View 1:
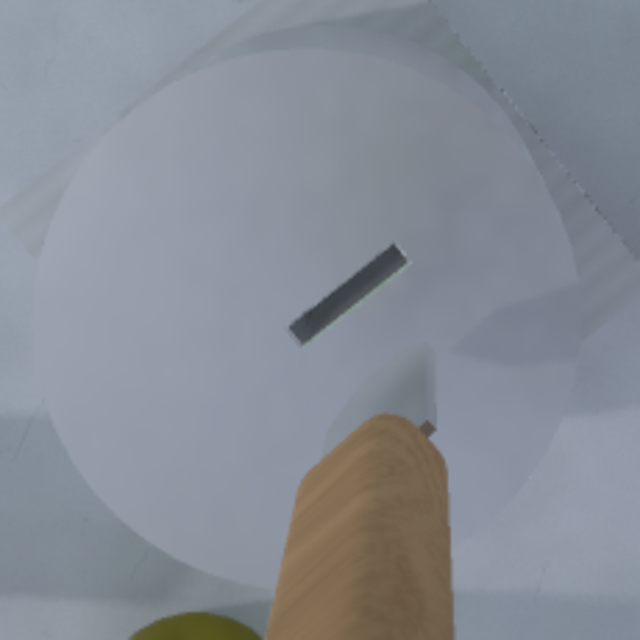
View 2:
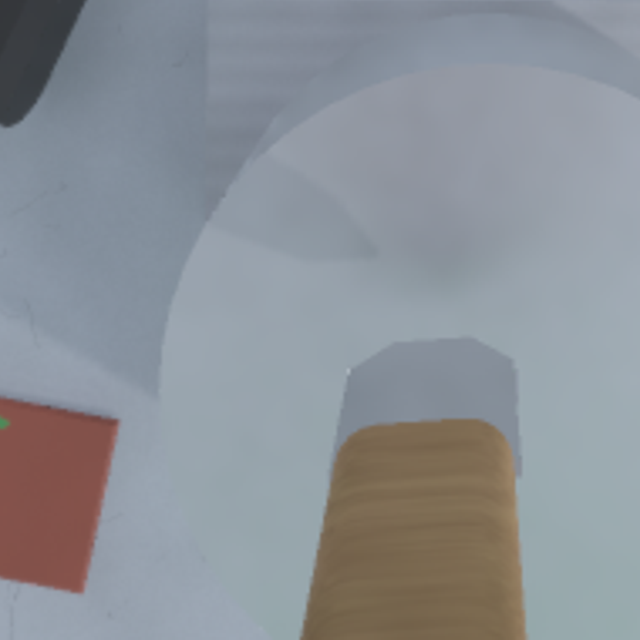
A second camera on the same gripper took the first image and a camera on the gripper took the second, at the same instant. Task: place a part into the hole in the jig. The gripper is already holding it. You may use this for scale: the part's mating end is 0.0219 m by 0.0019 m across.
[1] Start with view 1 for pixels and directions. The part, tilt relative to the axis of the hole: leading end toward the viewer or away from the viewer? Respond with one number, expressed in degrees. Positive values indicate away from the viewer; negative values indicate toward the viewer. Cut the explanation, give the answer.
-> -1

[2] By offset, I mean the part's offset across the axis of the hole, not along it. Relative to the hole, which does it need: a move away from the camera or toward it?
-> toward

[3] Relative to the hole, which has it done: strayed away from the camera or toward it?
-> away
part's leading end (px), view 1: x=382, y=367
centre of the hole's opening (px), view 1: x=348, y=295
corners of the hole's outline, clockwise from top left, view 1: x=287, y=328, x=393, y=244, x=408, y=262, x=302, y=346
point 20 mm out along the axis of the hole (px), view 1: x=339, y=346
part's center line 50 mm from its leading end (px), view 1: x=363, y=576
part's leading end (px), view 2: x=433, y=342
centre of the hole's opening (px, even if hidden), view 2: x=432, y=385
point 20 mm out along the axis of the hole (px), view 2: x=425, y=466
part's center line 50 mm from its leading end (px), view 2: x=418, y=594
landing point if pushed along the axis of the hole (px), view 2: x=435, y=313
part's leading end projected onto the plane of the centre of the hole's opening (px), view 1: x=384, y=343

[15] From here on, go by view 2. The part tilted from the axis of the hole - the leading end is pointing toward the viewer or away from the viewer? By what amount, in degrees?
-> 0 degrees
